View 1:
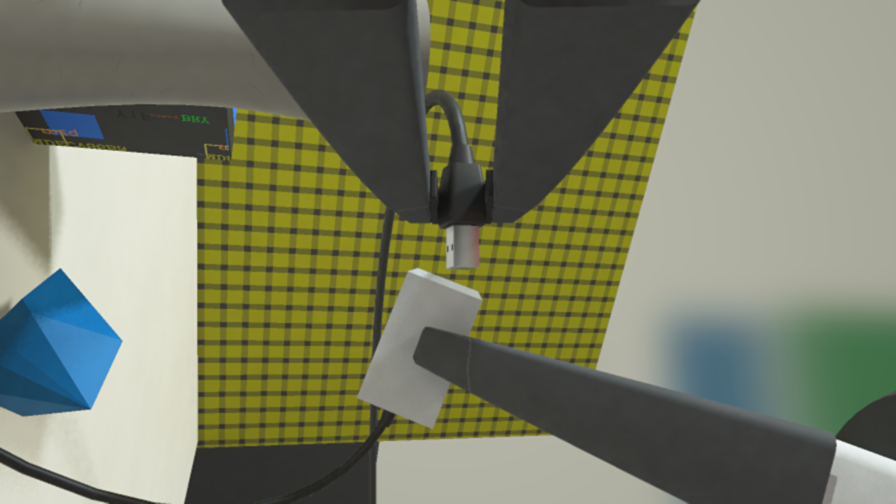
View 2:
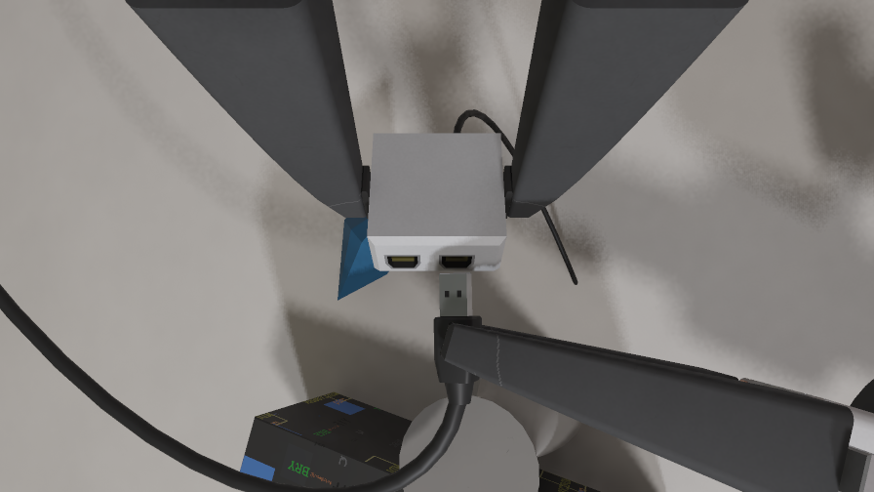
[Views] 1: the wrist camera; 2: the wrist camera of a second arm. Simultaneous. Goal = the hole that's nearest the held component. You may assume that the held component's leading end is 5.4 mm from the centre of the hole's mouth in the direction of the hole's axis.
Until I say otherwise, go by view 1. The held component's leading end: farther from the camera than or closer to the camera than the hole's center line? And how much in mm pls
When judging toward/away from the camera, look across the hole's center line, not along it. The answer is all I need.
0.2 mm closer
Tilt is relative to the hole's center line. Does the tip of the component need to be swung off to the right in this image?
No.
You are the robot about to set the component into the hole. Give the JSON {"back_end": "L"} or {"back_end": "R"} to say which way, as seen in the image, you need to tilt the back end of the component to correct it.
{"back_end": "R"}
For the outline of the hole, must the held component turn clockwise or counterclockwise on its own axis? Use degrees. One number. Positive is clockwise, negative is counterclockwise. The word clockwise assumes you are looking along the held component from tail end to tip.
22
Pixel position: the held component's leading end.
x=462, y=268
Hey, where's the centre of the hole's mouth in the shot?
x=441, y=281
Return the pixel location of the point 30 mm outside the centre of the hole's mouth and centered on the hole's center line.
x=479, y=185
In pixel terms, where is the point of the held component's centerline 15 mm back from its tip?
x=461, y=216
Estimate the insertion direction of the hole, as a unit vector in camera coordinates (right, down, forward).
[-0.37, 0.92, -0.13]
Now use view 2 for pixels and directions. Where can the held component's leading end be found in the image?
x=457, y=273
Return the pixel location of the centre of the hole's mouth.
x=456, y=262
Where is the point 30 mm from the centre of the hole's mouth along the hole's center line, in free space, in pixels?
x=458, y=363
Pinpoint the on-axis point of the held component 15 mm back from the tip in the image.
x=458, y=327
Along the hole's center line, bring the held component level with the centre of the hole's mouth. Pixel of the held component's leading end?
x=456, y=255
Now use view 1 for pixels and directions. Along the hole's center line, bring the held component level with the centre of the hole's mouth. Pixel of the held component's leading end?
x=455, y=286
